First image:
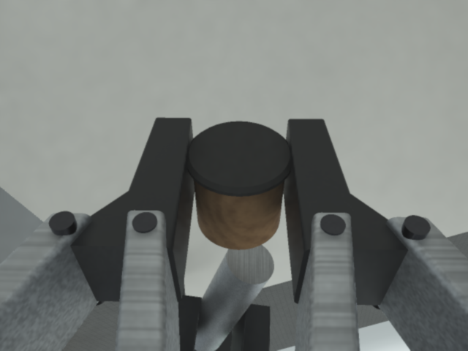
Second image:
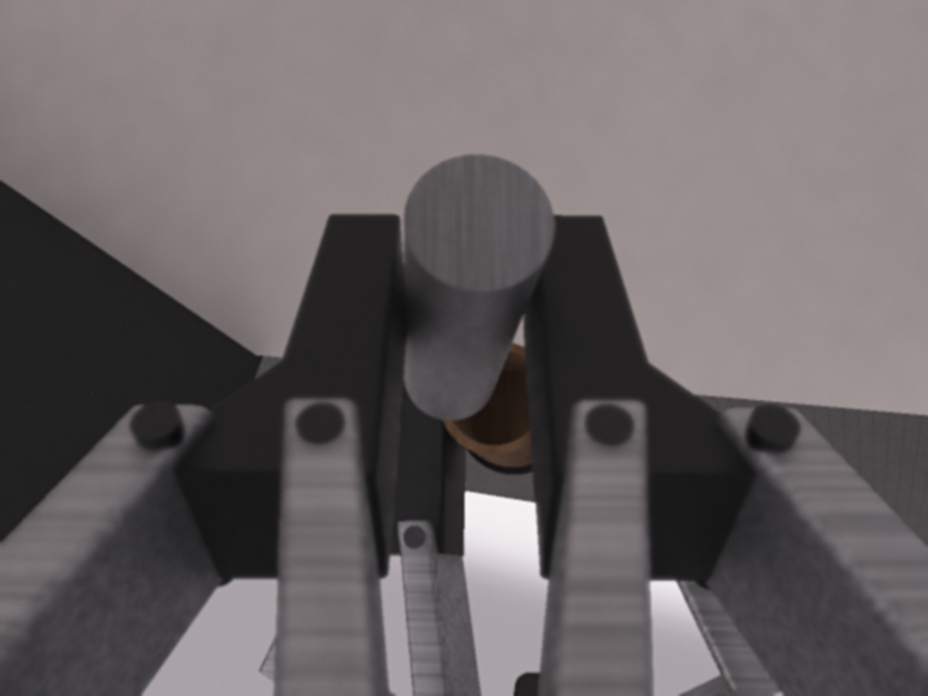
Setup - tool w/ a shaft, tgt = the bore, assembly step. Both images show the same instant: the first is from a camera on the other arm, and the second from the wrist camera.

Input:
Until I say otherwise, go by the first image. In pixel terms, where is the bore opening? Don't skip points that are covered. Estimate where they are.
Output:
(238, 216)
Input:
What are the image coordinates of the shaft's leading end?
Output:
(250, 261)
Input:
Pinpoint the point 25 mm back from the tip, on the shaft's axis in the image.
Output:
(228, 296)
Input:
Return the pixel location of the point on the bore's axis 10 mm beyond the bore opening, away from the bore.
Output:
(238, 238)
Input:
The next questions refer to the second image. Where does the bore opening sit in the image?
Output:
(495, 396)
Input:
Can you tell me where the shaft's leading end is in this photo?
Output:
(450, 375)
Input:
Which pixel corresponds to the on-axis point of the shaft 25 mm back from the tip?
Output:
(458, 328)
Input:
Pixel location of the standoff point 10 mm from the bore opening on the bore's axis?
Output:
(484, 386)
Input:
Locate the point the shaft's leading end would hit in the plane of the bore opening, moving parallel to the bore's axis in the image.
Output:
(475, 398)
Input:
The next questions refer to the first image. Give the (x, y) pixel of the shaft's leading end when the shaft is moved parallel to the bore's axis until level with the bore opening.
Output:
(252, 217)
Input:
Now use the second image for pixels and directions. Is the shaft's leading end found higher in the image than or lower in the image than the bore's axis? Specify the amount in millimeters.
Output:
0.2 mm lower
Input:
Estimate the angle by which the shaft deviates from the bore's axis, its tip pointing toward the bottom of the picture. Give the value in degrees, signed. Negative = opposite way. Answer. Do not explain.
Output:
3
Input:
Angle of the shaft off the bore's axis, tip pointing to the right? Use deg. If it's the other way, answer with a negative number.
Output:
-17
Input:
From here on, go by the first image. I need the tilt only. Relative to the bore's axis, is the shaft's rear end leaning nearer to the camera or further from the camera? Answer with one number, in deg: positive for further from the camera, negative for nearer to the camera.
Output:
3
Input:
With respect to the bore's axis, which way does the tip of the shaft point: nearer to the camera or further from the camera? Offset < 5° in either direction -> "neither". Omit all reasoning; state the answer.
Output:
neither
